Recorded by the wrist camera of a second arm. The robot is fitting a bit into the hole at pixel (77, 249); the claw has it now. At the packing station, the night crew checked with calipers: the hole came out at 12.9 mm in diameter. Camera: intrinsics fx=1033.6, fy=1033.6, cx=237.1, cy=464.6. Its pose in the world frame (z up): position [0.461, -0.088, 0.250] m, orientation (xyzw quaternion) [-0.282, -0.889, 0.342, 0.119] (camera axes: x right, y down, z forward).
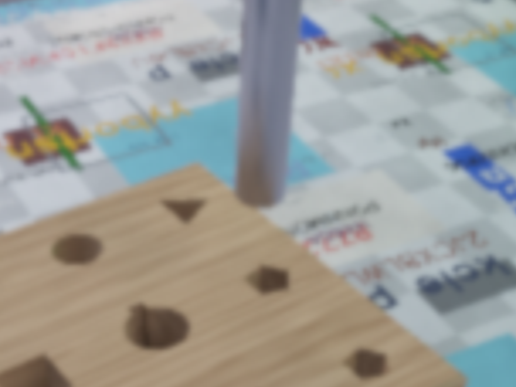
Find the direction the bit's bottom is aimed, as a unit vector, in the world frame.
[0.02, -0.02, -1.00]
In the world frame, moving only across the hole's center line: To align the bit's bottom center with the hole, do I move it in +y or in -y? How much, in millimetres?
-y, 32.3 mm
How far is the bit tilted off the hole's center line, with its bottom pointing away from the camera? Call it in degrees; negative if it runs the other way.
0
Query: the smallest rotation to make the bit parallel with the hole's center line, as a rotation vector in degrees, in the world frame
[1, 1, 0]
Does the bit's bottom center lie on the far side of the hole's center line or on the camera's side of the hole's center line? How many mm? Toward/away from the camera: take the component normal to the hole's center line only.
Camera's side, 11.4 mm
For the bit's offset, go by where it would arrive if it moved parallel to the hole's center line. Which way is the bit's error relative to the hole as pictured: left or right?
Right
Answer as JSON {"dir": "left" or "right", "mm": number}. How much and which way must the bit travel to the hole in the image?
{"dir": "left", "mm": 43.1}
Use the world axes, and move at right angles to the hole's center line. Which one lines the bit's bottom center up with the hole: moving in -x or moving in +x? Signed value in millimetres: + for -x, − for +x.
-30.8
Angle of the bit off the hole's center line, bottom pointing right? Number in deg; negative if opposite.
-1
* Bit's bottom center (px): (259, 197)
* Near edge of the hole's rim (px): (76, 265)
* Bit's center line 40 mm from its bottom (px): (271, 21)
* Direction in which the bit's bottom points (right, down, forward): [-0.04, 0.67, 0.74]
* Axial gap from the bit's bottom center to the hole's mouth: 20.8 mm
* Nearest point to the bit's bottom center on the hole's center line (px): (68, 174)
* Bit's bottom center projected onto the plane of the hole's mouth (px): (256, 272)
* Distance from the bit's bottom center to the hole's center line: 44.6 mm
